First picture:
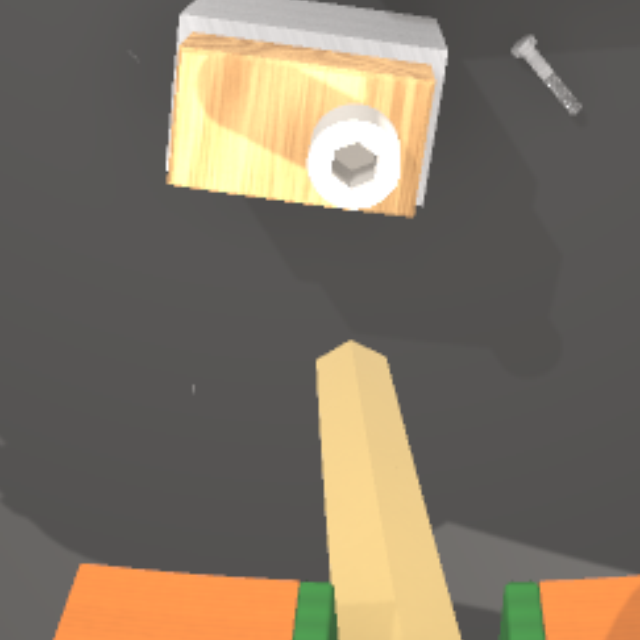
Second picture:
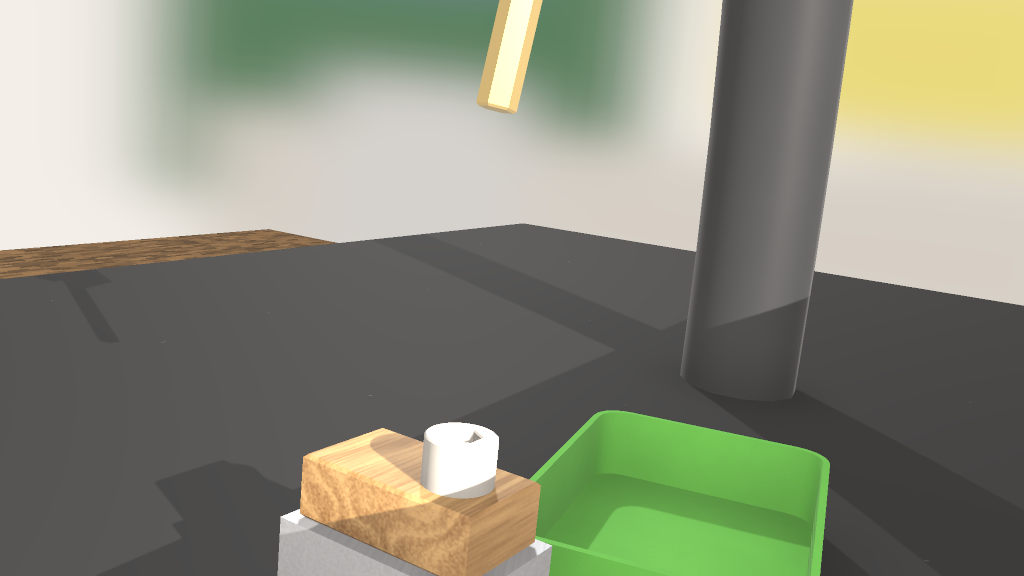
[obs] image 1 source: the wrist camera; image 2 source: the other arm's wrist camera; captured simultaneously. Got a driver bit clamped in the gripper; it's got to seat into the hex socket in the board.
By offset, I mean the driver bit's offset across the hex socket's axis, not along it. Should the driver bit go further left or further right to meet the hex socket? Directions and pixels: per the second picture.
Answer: left
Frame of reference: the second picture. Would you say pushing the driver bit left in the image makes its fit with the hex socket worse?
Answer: No
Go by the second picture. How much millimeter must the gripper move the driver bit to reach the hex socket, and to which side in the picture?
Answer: 0.9 mm to the left
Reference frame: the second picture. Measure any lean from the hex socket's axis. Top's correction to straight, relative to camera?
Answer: 6° toward the camera.
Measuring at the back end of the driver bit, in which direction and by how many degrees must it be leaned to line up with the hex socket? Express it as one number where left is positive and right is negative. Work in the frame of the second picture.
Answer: +8°
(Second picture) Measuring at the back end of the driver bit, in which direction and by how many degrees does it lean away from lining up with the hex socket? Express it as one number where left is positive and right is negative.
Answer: -8°
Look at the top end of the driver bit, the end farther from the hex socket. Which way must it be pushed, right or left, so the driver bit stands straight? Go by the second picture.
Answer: Left
